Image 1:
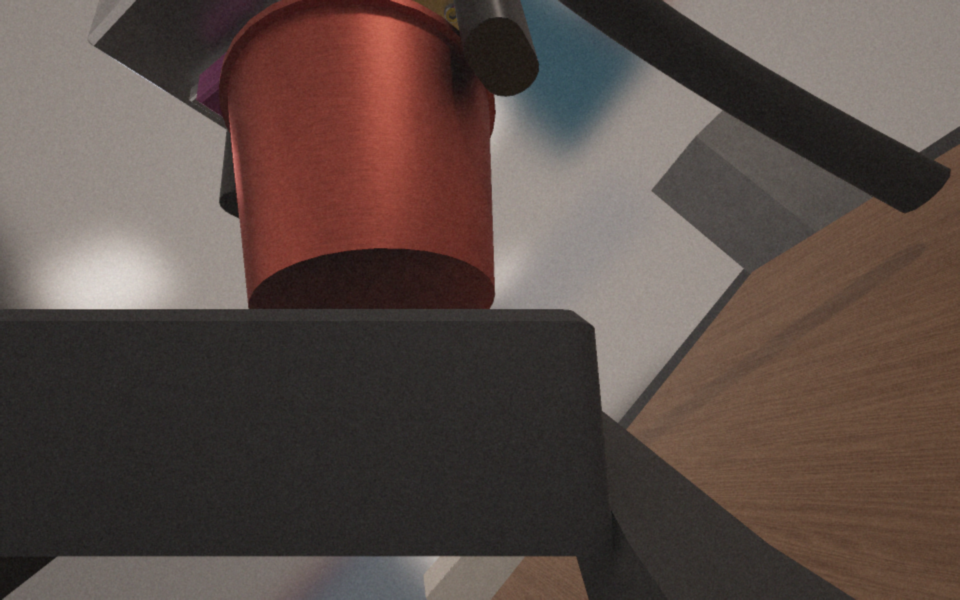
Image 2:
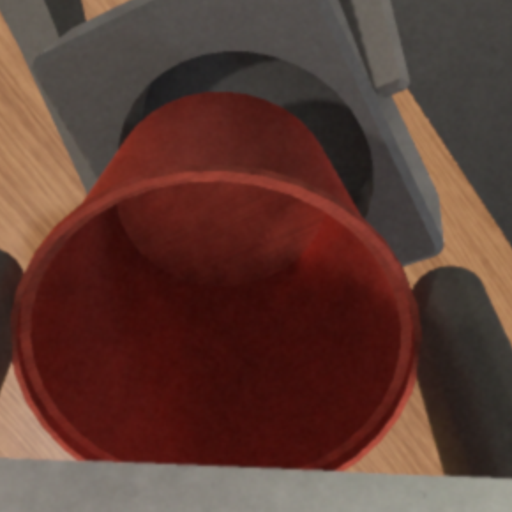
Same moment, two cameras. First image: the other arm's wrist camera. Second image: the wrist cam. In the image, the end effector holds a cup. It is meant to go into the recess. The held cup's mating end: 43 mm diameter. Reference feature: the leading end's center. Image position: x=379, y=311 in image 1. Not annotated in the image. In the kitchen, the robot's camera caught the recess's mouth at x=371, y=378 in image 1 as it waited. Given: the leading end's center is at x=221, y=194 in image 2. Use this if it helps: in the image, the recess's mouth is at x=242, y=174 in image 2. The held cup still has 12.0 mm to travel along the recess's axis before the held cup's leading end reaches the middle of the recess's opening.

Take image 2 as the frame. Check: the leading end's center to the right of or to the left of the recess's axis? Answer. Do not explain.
left
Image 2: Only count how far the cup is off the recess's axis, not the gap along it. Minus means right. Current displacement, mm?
2.4 mm
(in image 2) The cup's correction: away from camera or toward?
Away from the camera.
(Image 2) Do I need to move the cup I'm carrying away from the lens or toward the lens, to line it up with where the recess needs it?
I need to move it away from the lens.
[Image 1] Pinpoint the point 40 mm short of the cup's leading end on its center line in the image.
x=368, y=145
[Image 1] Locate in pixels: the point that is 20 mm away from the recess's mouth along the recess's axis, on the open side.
x=379, y=275
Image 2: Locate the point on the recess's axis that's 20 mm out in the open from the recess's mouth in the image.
x=224, y=222
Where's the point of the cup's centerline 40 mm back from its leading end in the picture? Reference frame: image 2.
x=216, y=323
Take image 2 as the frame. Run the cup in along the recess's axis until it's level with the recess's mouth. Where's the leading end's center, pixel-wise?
x=232, y=167
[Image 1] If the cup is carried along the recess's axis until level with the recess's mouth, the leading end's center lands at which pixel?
x=374, y=376
